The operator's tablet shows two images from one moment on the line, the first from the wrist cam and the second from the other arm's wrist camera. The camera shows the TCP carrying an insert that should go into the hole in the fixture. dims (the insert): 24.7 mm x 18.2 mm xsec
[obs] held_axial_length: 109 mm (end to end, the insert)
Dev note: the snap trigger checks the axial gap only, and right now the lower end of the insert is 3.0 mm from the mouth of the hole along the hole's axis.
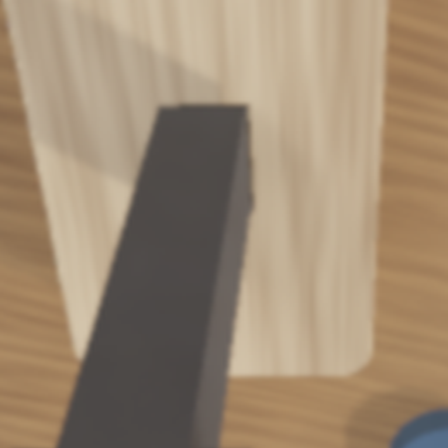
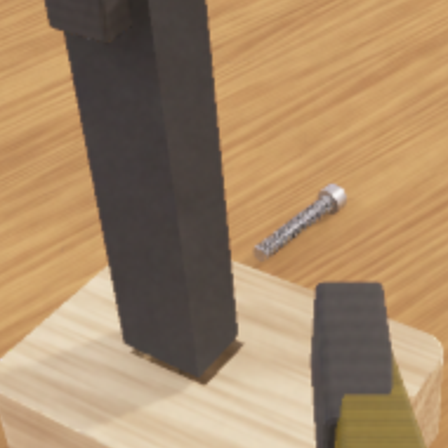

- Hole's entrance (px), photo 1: [210, 160]
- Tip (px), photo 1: [206, 161]
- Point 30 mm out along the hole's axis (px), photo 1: [198, 230]
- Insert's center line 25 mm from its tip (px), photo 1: [193, 222]
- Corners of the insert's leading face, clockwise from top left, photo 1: [158, 105], [245, 105], [251, 212], [170, 211]
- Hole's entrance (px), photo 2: [187, 348]
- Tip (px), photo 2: [181, 339]
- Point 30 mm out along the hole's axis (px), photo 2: [174, 260]
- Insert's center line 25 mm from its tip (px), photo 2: [170, 268]
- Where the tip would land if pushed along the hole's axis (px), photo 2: [182, 347]
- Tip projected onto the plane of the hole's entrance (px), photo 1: [207, 154]

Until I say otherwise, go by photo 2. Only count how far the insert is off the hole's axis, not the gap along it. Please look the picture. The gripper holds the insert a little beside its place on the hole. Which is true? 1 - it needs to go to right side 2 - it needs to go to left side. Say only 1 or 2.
1

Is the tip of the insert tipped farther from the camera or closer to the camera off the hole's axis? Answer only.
Farther

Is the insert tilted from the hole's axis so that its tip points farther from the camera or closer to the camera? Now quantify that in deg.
1.8° farther
